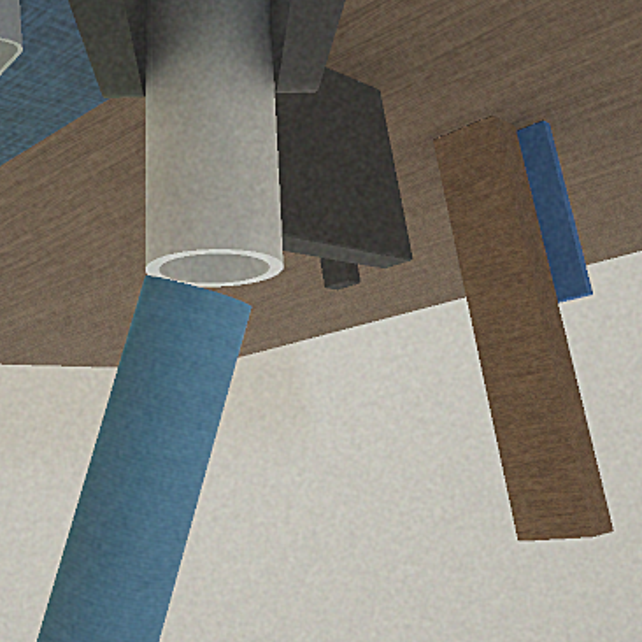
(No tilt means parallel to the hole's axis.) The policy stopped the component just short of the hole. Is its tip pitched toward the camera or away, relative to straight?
Its tip is pitched toward the camera.
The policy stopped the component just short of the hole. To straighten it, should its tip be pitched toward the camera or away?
Its tip should be pitched away from the camera.
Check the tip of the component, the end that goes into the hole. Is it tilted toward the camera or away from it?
Toward the camera
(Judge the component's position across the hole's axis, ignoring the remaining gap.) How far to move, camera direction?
22 mm away from the camera.
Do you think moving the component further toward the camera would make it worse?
Yes
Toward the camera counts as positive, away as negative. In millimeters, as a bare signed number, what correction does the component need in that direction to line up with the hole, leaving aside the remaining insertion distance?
-22
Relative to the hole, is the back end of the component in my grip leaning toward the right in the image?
No
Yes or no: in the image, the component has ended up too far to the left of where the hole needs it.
Yes
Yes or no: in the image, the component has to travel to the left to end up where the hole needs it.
No
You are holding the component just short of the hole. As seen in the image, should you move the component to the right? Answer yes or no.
Yes
